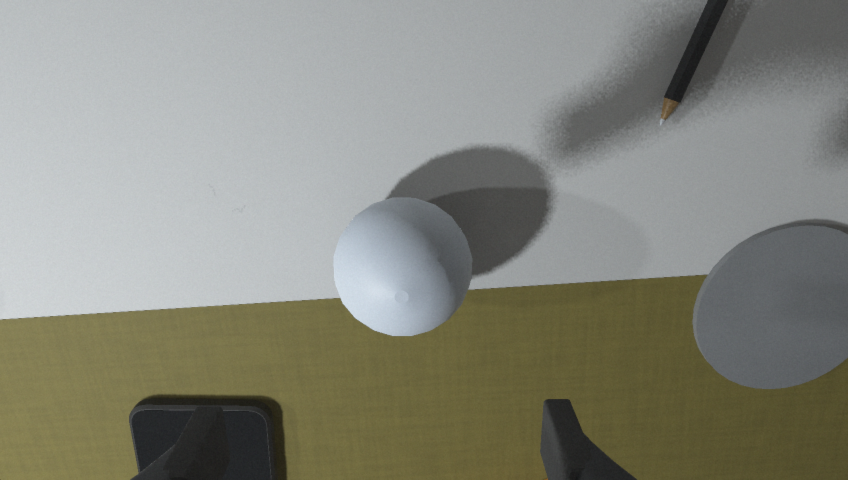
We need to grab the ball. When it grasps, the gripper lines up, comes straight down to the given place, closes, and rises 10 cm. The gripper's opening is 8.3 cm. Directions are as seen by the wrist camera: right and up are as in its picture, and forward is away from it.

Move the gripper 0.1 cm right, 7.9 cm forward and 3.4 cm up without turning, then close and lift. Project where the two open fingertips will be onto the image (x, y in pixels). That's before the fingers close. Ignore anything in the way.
[296, 281] and [503, 277]

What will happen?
It's held firmly, and lifts cleanly.

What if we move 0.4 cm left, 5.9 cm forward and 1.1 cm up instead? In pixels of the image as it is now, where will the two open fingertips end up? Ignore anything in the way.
[272, 348] and [498, 343]
